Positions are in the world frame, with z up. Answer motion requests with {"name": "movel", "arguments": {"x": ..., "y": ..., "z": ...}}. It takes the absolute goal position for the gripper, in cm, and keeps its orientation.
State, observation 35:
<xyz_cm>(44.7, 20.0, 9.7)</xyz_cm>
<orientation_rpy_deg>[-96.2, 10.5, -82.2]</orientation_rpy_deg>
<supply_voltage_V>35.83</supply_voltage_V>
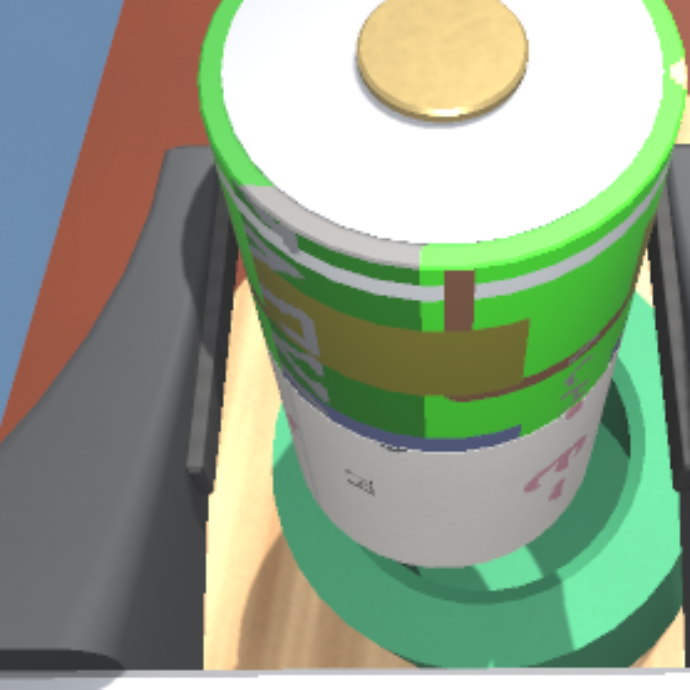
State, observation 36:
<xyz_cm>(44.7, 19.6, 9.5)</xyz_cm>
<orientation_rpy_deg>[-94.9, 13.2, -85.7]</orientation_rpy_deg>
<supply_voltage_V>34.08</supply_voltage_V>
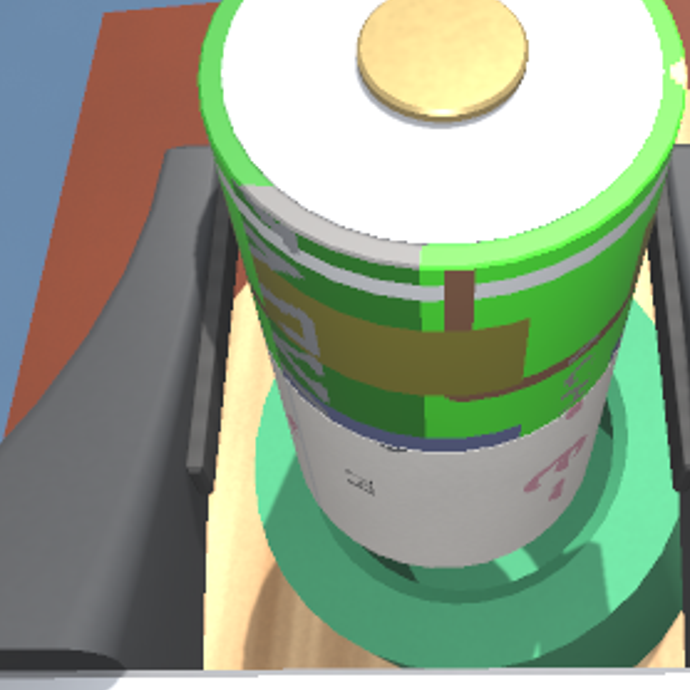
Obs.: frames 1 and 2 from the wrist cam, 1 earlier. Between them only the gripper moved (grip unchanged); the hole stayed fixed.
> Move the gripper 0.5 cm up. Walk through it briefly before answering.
Now at (44.7, 19.6, 9.5)
Move by (0.0, 0.0, 0.5)
x: 44.7 + 0.0 = 44.7
y: 19.6 + 0.0 = 19.6
z: 9.5 + 0.5 = 10.0
Answer: {"name": "movel", "arguments": {"x": 44.7, "y": 19.6, "z": 10.0}}

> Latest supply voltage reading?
34.08 V
